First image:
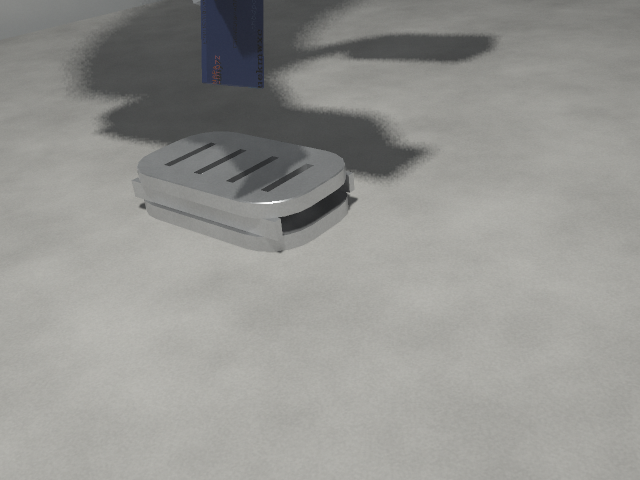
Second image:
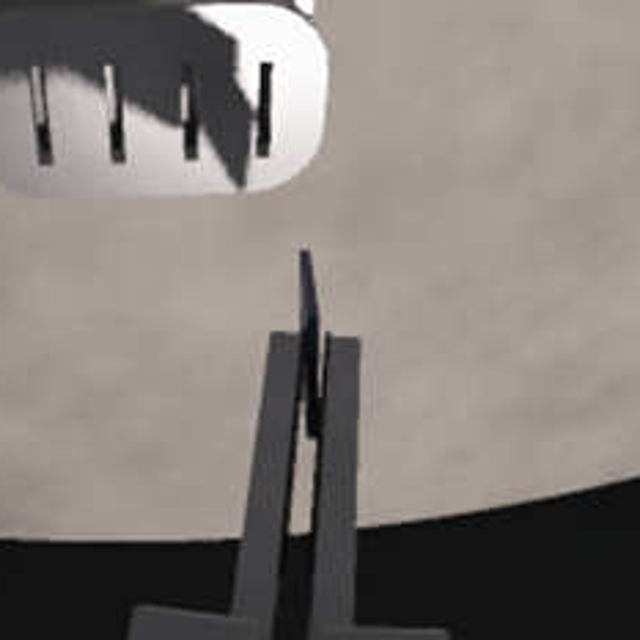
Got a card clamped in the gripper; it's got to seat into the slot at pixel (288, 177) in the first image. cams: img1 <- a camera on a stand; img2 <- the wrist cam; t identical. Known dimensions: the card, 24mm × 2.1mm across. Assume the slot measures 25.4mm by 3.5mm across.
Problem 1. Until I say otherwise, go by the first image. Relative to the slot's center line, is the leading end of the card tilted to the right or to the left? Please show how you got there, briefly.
Leading end at (234, 85)
20 mm back along its center line: (233, 17)
If it were straight, that would be at (224, 18)
The difference has a component of 8.7 px to the right
At about 3.42 px/mm, that's 8.7 / 3.42 = 2.5 mm
Its back end leans asin(2.5 / 20) = 7° that way, so its leading end points to the left
Answer: Left
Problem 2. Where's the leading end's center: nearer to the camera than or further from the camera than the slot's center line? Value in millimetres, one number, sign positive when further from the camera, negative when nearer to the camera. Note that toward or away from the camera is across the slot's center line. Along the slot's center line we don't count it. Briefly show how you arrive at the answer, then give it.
The first image: leading end at (234, 85), slot at (288, 177)
The second image: leading end at (304, 304), slot at (264, 111)
Let g be the gap along the axis, d the offset away from the first image's camera, and s the offset to the right in the first image
s ≈ -13.4 mm
In the first image it looks 29.1 mm out along the axis: 0.92 g + 0.4 d + 0.01 s = 29.1
In the second image it looks 39.7 mm out along the axis: 0.53 g - 0.74 d - 0.41 s = 39.7
Solving: g = 39.6 mm, d = -17.9 mm
Answer: -17.9
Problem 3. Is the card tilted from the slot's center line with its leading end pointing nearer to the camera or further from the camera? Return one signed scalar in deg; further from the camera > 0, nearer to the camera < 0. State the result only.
-20
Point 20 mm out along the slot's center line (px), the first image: (281, 123)
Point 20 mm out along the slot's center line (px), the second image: (278, 161)
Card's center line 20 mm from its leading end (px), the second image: (309, 349)
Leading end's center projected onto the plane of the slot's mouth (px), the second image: (273, 189)
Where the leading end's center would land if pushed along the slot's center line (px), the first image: (251, 203)
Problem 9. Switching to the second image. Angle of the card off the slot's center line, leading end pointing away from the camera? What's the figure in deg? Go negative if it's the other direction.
21
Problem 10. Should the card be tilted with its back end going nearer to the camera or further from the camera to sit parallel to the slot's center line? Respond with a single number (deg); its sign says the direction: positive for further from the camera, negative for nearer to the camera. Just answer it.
21
